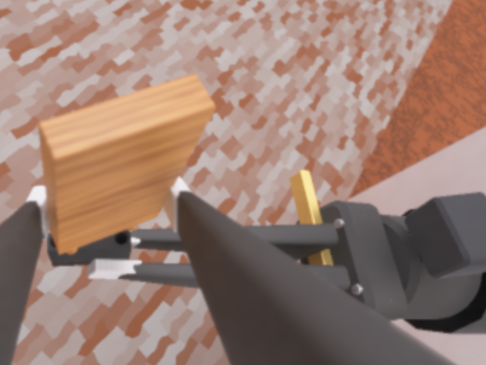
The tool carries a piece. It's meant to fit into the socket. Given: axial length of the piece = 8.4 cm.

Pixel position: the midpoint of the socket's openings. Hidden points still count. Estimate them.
(89, 239)
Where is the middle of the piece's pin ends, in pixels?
(100, 236)
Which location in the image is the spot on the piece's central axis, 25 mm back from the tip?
(106, 213)
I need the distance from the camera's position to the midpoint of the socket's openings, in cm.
17.4 cm
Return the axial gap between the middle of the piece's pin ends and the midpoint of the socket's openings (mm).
1.2
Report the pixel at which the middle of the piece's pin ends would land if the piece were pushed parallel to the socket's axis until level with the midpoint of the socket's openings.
(100, 237)
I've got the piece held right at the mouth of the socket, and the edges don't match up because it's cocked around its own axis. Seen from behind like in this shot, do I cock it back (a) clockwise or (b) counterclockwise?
a
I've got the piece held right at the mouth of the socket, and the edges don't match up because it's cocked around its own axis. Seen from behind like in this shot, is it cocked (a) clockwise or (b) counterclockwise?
b
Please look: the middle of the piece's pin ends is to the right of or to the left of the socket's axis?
Right
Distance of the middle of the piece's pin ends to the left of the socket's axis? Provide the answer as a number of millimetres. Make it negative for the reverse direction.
-4.8
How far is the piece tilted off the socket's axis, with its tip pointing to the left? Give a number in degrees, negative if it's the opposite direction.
4.0
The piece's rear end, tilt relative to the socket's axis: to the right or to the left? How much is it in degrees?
4.0° right
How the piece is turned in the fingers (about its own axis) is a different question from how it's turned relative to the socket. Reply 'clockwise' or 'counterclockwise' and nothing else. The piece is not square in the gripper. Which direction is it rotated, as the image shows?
counterclockwise
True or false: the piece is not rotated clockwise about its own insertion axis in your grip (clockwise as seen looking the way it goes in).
True
